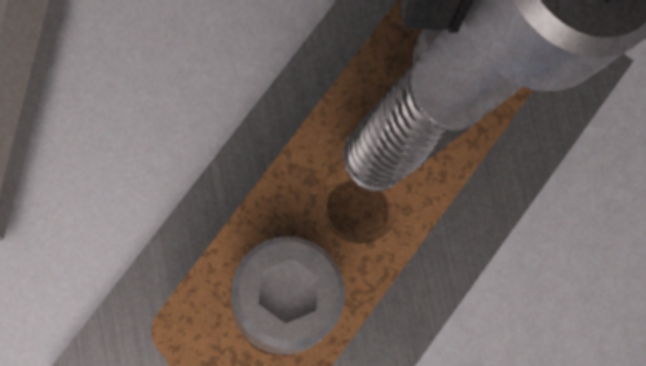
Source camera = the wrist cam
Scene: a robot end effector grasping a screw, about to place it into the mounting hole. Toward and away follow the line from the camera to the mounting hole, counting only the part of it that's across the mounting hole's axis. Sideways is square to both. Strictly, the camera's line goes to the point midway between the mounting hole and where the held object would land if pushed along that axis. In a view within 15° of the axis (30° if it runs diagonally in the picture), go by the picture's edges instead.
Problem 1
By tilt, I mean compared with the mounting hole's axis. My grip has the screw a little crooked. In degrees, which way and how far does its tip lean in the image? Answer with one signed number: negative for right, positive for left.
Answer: 10°

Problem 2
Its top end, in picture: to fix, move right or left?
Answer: left

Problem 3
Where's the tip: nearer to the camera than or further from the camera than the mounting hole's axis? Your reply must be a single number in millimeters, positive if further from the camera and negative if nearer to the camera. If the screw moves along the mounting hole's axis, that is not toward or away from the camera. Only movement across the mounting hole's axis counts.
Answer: +2

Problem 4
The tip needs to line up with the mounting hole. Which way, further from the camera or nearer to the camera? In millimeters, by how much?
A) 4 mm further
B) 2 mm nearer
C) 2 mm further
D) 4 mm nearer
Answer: B

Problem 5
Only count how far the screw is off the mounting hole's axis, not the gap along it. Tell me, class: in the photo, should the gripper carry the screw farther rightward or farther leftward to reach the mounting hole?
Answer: It should carry it farther rightward.

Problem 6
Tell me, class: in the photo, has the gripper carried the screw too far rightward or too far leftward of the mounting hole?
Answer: It has carried it too far leftward.

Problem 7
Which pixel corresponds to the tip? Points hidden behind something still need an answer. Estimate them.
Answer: [373, 158]

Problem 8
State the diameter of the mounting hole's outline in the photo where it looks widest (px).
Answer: 64

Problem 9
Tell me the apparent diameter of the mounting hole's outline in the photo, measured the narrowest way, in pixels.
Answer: 61

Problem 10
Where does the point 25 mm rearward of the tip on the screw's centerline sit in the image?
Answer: [426, 110]

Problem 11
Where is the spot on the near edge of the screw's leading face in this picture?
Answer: [358, 184]

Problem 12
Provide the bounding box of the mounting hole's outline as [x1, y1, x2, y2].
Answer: [328, 174, 391, 236]

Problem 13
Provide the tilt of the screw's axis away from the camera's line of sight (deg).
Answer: 31

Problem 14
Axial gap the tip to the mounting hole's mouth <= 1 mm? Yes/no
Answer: no

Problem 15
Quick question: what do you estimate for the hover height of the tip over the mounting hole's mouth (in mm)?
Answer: 21

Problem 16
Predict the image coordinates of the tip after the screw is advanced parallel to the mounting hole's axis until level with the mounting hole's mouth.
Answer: [354, 193]

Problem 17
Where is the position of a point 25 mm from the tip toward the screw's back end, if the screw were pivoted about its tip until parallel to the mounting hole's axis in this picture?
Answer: [404, 102]

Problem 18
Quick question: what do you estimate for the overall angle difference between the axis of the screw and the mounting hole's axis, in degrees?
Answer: 10
